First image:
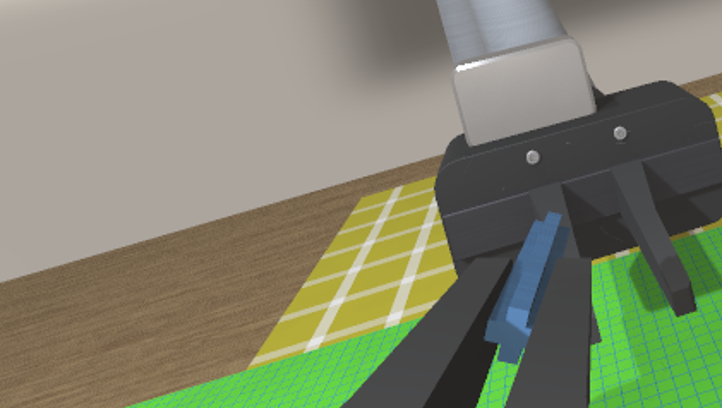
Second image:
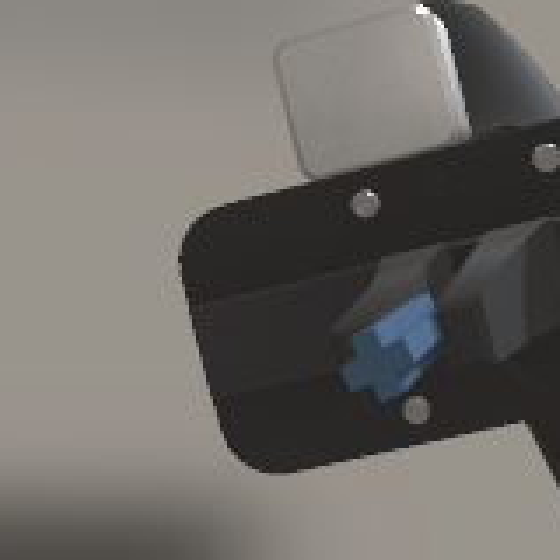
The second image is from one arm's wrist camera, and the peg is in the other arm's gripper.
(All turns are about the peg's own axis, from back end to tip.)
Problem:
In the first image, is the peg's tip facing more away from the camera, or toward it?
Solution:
away

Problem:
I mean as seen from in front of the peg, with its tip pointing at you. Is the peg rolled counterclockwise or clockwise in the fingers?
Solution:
counterclockwise

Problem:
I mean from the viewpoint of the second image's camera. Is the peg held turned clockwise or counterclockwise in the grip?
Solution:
counterclockwise
